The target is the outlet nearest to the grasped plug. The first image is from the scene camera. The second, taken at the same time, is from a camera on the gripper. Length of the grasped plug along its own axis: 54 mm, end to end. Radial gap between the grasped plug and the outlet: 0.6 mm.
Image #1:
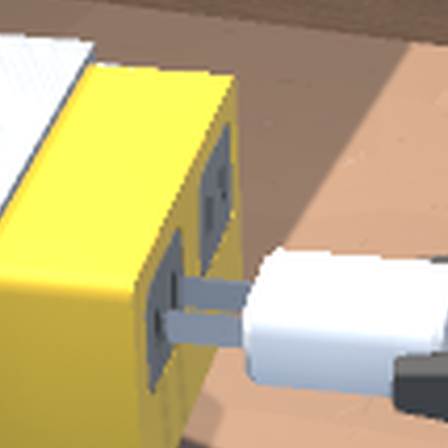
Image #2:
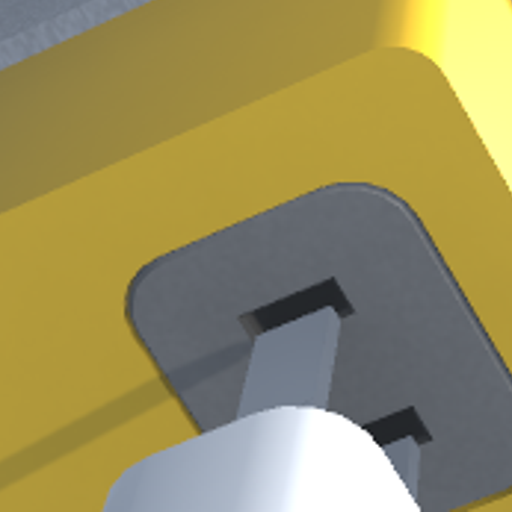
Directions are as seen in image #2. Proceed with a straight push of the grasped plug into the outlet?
Yes. It's lined up and straight, so push it straight in.
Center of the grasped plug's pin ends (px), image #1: (173, 308)
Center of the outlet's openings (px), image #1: (165, 309)
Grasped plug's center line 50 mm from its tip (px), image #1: (429, 331)
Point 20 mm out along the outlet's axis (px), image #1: (267, 318)
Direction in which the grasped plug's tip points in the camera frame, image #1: [-0.99, -0.08, 0.13]
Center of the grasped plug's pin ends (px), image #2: (339, 390)
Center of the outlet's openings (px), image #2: (336, 379)
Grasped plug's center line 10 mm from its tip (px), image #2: (323, 493)
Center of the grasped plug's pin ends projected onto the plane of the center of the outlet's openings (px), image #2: (341, 376)
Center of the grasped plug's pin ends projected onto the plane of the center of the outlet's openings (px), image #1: (165, 307)

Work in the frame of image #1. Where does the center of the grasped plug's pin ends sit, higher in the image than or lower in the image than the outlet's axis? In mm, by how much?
Higher, 0.4 mm
